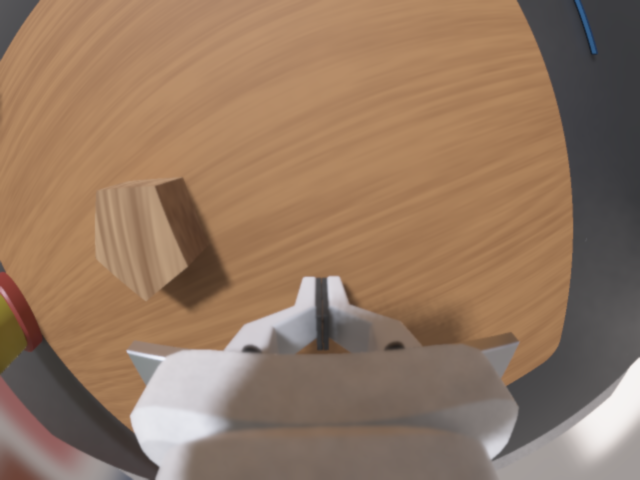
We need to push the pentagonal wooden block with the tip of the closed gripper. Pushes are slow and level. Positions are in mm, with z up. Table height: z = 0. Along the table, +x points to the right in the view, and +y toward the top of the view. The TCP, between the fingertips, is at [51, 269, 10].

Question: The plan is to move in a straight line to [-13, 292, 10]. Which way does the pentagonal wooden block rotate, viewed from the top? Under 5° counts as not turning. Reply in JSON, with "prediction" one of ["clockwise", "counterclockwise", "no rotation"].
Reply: {"prediction": "no rotation"}

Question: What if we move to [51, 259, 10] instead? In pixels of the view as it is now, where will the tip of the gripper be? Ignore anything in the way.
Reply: [321, 312]

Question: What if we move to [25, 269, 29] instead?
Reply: [255, 318]

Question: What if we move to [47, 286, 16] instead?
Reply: [312, 264]
